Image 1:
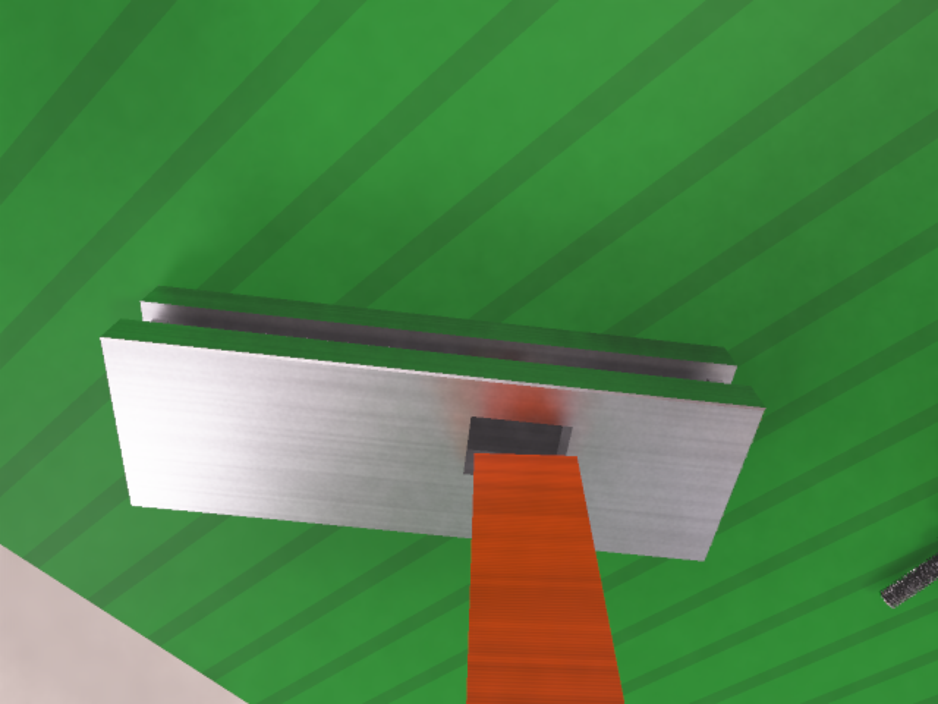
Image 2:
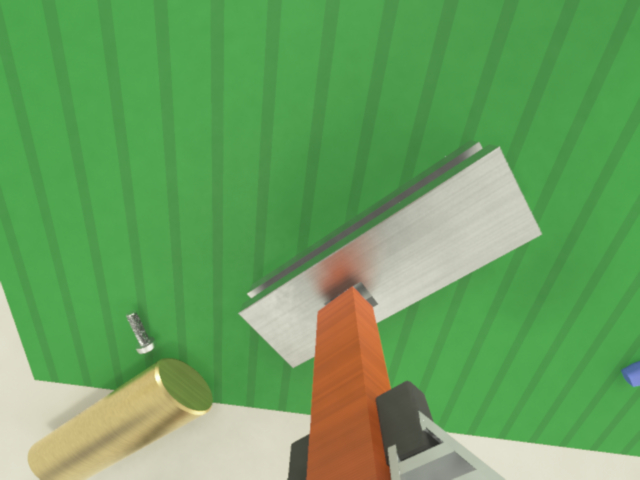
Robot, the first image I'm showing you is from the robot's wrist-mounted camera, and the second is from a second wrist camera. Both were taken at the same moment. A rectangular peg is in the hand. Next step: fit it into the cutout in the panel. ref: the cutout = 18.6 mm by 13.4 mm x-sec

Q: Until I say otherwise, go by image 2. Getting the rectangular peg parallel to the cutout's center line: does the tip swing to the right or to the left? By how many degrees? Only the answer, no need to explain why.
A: 0°
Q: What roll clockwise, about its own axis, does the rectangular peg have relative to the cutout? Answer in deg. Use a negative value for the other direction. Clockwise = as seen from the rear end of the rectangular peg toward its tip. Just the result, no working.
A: -5
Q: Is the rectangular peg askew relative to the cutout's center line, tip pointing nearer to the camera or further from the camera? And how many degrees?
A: 0°
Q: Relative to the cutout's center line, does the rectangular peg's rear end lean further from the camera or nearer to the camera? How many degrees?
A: 0°
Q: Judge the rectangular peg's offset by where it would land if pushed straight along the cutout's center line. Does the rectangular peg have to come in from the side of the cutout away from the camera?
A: No
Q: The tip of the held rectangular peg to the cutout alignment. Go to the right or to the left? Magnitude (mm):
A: Right, 3 mm
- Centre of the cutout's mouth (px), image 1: [516, 451]
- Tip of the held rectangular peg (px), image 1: [523, 483]
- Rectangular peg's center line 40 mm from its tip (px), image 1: [538, 691]
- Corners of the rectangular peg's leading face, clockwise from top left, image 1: [474, 453], [577, 456], [570, 511], [473, 508]
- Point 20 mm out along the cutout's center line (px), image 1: [522, 528]
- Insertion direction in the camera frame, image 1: [0.02, -0.48, 0.88]
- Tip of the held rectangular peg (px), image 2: [345, 309]
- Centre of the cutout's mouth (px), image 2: [351, 303]
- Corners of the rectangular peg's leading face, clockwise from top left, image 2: [317, 311], [352, 286], [373, 307], [338, 330]
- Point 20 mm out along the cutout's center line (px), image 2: [354, 337]
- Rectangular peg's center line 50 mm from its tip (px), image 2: [354, 434]
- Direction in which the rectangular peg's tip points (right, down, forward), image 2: [0.03, -0.40, 0.92]
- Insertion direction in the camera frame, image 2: [0.04, -0.40, 0.92]
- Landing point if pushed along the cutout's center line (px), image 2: [344, 301]
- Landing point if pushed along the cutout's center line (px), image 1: [522, 463]
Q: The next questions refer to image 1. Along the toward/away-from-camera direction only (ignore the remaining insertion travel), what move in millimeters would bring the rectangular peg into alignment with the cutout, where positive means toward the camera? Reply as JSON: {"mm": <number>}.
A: {"mm": 3}
